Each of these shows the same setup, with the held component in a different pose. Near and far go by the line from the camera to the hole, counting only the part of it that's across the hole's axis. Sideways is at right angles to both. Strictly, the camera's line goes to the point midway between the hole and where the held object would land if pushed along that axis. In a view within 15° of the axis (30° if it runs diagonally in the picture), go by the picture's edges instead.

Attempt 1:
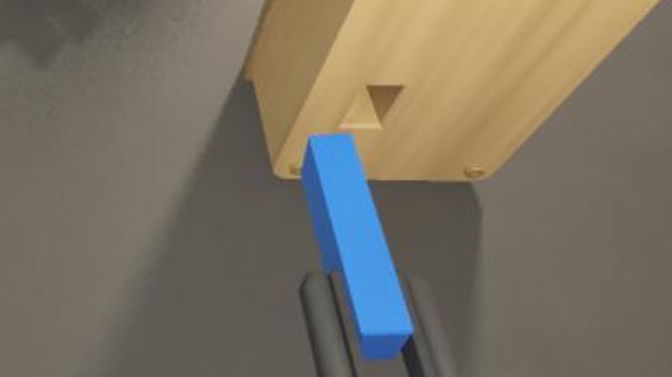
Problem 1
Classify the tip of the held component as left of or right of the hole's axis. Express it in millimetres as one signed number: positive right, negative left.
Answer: -11.1
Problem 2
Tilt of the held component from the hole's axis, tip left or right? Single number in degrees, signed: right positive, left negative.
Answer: 0
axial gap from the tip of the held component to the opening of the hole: 12.3 mm

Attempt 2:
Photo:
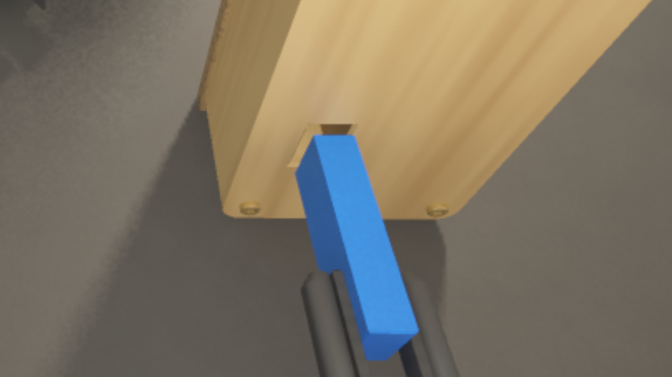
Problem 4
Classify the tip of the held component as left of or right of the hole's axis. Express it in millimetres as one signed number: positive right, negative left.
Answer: 0.0
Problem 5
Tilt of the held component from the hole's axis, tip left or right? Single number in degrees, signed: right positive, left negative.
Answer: 0
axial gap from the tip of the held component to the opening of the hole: 1.4 mm

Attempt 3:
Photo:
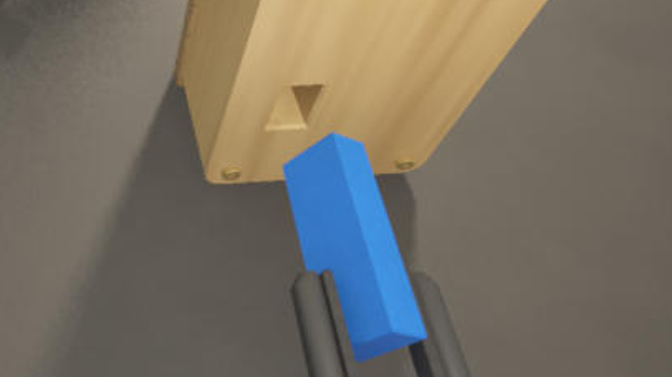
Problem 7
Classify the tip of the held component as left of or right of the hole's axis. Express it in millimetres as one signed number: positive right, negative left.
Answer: 1.6
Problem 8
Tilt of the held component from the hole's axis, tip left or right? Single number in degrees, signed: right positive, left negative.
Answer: 4
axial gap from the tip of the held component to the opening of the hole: 11.2 mm

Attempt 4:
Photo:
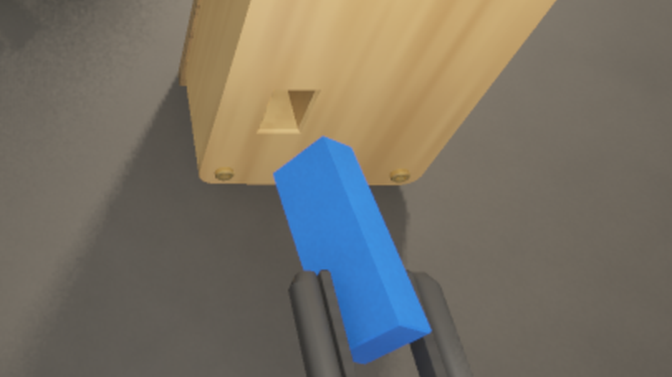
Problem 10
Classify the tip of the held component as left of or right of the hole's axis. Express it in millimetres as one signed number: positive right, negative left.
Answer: 2.0
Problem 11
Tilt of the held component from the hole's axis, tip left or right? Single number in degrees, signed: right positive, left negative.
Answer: -5
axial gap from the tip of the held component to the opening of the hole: 12.0 mm

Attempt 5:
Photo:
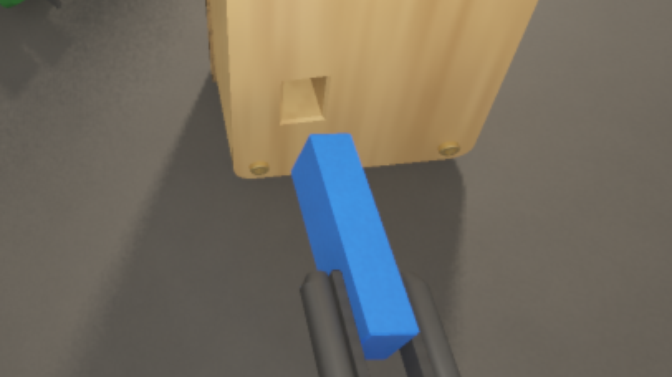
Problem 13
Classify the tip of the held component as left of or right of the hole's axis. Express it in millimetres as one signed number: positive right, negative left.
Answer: 0.1
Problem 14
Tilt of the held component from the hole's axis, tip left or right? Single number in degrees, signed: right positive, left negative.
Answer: -1
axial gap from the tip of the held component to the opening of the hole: 11.3 mm

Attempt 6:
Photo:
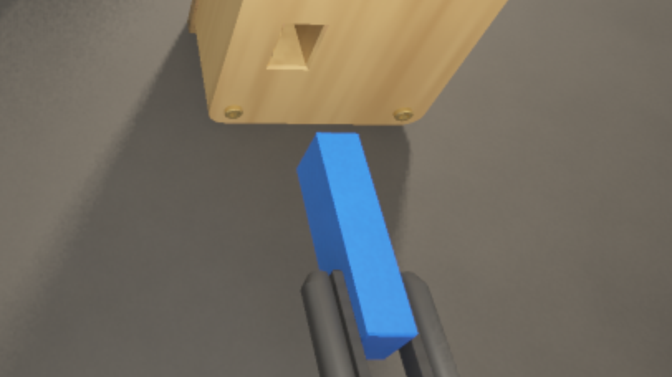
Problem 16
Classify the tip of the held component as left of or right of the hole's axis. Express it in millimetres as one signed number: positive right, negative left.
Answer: 0.2
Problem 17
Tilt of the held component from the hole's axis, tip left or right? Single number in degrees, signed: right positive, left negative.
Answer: 1
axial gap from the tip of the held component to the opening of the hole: 24.5 mm

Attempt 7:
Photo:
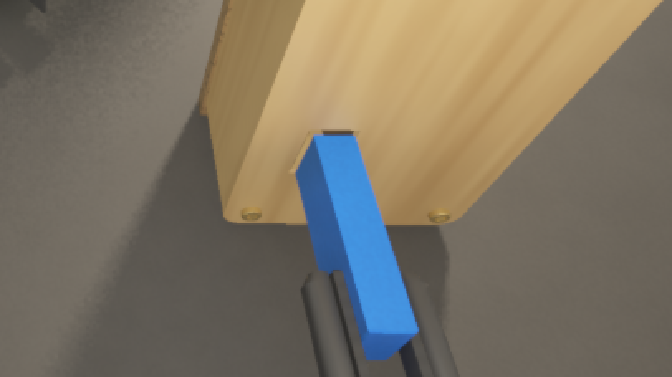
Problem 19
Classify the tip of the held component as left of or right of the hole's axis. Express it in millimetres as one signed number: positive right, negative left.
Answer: 0.0
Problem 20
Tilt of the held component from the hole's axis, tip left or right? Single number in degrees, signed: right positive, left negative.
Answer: 0
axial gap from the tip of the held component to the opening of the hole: 0.1 mm

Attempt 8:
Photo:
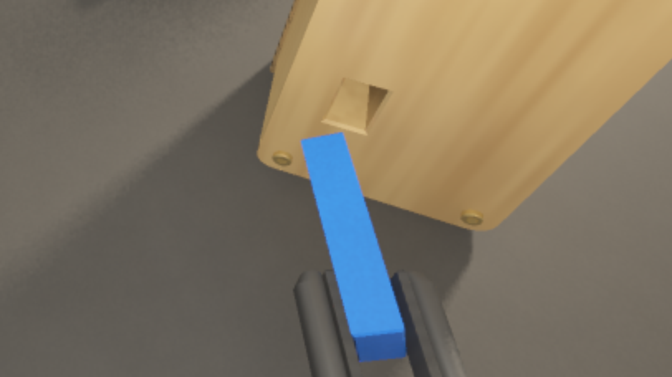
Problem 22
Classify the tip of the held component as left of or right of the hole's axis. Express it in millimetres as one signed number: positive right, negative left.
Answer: -4.4
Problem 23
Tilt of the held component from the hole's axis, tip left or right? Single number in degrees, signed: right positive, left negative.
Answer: -20
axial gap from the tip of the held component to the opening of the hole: 13.3 mm
